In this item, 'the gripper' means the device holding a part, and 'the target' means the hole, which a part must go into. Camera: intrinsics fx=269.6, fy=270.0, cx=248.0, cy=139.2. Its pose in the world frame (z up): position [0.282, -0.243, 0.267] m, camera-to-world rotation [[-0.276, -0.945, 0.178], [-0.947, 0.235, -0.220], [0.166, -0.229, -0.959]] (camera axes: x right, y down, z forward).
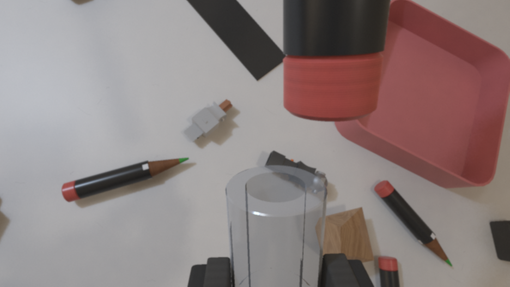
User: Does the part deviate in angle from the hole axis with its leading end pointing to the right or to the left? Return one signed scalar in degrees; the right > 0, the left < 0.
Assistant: +1
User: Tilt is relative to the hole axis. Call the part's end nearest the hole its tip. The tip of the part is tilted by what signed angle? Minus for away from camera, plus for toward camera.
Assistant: -3°
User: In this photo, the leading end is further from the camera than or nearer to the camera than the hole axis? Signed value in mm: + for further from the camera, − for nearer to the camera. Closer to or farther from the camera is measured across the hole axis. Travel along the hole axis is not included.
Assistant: -19.4
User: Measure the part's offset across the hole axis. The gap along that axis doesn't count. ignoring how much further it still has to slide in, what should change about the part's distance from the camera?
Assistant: make it farther
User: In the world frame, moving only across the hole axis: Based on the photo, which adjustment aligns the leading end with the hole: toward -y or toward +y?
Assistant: +y
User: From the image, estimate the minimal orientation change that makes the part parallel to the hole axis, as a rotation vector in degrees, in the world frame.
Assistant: [1, 2, -1]
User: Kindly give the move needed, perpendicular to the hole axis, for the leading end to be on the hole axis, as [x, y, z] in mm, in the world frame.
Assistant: [12.1, 1.6, -19.0]
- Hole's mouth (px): x=275, y=185
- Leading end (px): x=327, y=109
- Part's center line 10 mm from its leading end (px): x=331, y=55
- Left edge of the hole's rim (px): x=245, y=184
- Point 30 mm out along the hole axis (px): x=275, y=84
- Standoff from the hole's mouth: 27.9 mm
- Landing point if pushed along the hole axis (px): x=319, y=230
